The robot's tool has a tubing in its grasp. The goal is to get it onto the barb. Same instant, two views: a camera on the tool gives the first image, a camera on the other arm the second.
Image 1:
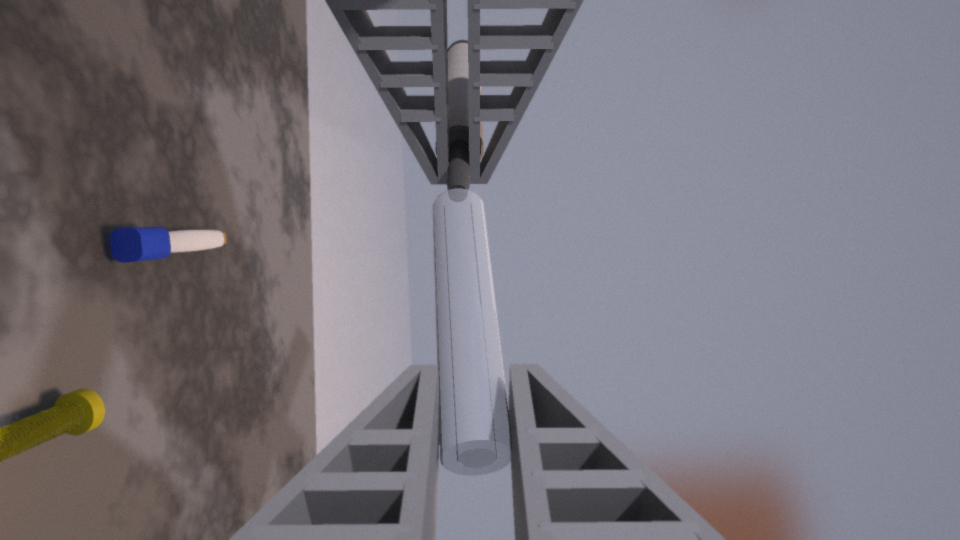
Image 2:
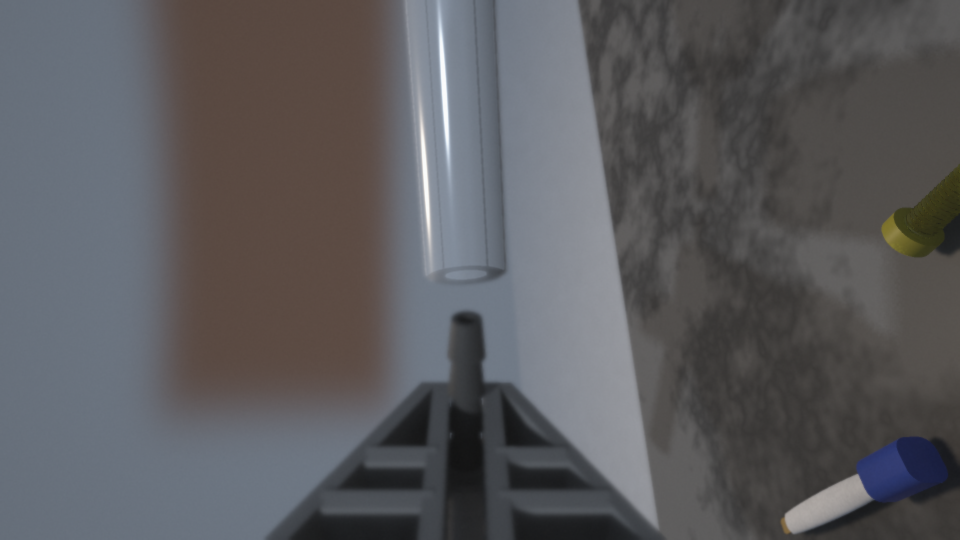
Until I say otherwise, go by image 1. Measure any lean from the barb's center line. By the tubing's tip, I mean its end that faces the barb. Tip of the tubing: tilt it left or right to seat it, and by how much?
Right by 4°
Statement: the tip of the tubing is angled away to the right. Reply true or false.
false
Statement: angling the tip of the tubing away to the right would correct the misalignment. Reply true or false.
true
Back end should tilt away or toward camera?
toward
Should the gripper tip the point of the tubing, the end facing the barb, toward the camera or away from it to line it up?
Away from it
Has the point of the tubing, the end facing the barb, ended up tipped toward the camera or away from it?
Toward the camera
